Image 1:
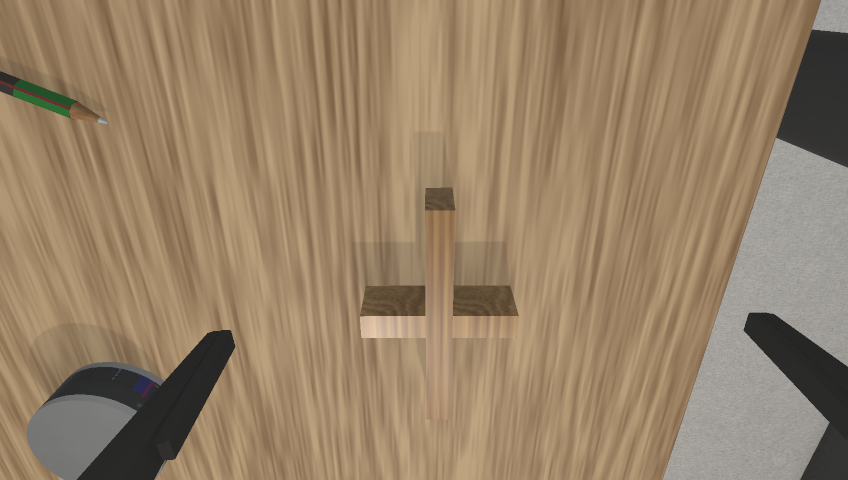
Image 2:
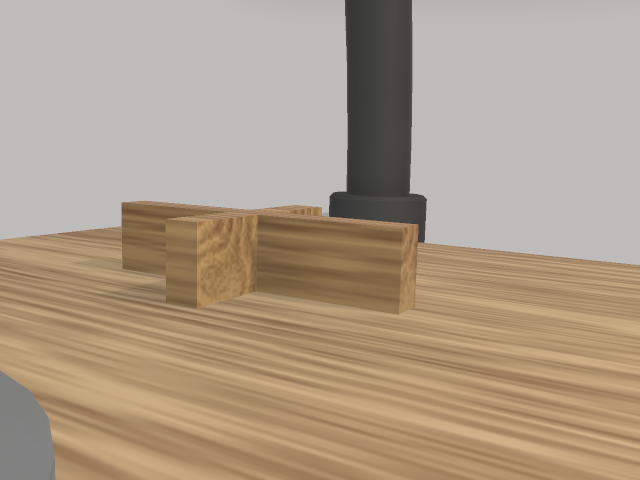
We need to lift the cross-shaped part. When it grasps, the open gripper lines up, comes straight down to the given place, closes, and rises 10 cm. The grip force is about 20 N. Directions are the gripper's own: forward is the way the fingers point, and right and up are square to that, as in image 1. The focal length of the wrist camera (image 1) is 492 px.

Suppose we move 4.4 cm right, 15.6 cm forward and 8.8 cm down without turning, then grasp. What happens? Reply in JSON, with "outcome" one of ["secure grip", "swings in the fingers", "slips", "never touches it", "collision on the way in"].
{"outcome": "collision on the way in"}

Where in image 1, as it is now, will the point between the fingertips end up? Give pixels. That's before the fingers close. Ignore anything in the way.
(531, 284)
